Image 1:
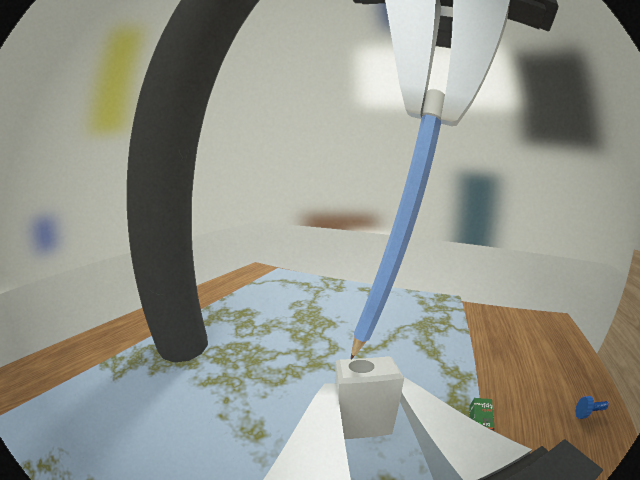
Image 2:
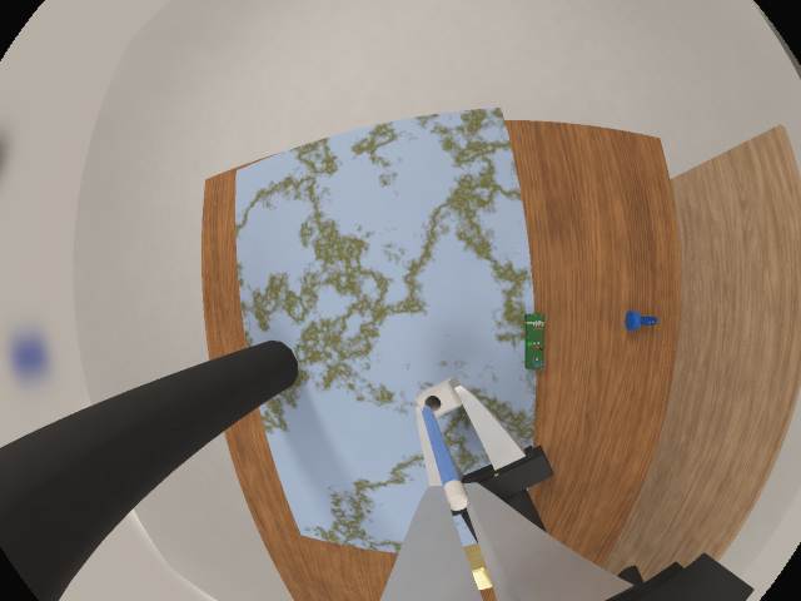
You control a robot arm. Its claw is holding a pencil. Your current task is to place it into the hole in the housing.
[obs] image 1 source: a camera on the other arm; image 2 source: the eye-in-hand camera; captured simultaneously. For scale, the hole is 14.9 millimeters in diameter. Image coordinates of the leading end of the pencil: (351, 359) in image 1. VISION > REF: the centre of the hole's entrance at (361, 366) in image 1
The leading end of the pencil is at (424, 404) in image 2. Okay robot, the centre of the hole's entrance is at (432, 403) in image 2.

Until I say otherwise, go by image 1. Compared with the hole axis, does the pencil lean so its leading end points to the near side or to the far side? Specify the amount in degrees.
far side, 12°
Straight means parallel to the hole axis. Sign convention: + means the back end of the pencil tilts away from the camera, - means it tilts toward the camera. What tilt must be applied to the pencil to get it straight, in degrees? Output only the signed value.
+12
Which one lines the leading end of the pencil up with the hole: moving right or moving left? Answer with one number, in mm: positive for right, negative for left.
6.2
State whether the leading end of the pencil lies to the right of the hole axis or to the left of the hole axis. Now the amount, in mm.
left, 6.2 mm
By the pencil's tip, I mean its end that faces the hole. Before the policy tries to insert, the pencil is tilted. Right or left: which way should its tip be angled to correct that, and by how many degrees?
Right, 17 degrees
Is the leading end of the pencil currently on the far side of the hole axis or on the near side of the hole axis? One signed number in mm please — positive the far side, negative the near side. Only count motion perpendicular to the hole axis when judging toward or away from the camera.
1.5
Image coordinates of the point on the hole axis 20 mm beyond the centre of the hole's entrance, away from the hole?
(363, 334)
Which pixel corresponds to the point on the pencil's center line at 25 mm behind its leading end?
(366, 325)
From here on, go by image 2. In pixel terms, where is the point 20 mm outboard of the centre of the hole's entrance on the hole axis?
(427, 408)
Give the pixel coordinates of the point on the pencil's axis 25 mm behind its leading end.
(428, 414)
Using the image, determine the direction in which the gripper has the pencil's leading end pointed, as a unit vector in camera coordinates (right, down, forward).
[-0.02, 0.02, 1.00]
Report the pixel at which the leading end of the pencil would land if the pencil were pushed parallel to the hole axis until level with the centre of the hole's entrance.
(425, 403)
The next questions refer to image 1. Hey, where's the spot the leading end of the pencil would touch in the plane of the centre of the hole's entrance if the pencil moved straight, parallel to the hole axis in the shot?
(350, 364)
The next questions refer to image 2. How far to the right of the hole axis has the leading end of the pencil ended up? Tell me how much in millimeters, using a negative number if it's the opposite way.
-6.4
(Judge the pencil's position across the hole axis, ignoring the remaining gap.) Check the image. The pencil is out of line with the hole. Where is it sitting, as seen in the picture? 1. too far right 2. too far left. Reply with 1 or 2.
2
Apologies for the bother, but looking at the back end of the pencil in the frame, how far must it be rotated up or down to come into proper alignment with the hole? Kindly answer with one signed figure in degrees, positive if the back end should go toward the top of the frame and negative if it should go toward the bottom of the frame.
+5°
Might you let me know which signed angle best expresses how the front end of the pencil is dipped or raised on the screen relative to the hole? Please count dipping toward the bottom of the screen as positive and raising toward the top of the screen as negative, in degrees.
-5°
